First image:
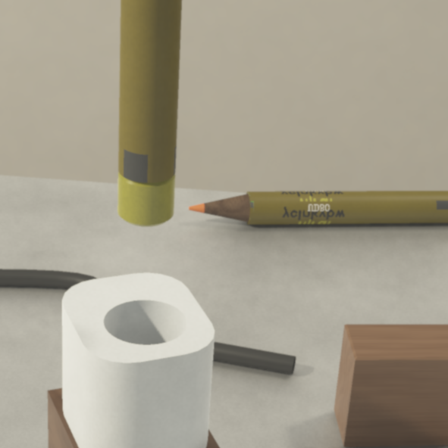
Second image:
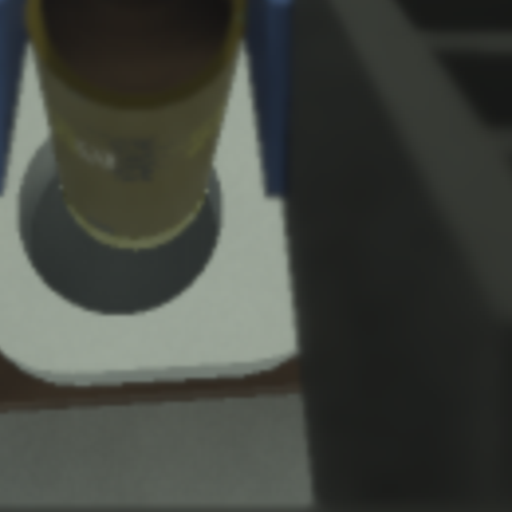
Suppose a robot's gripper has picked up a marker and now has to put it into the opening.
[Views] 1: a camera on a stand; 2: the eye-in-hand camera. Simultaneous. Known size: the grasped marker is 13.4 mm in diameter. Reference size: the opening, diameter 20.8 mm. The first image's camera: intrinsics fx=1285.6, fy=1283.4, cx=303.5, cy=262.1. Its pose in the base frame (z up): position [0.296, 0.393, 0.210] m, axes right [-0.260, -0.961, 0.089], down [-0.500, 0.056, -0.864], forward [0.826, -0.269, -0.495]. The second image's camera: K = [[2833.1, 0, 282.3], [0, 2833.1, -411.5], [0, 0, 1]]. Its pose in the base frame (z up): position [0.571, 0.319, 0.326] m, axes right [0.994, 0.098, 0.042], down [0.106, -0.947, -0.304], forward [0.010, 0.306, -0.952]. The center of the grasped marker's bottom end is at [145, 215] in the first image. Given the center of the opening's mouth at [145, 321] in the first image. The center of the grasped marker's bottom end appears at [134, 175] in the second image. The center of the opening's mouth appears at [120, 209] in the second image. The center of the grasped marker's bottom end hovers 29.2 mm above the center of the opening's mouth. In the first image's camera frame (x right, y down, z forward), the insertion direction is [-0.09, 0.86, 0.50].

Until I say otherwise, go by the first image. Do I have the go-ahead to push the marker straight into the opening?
Yes. It's lined up and straight, so push it straight in.
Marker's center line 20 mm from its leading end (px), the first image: [147, 139]
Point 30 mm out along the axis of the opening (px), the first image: [149, 215]
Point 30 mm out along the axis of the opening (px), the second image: [115, 178]
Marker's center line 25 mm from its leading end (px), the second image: [135, 142]
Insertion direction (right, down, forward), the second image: [-0.04, 0.30, 0.95]
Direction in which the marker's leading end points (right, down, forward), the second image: [-0.05, 0.31, 0.95]
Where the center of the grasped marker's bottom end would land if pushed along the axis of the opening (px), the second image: [137, 206]
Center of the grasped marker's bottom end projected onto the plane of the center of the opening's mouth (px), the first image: [142, 318]
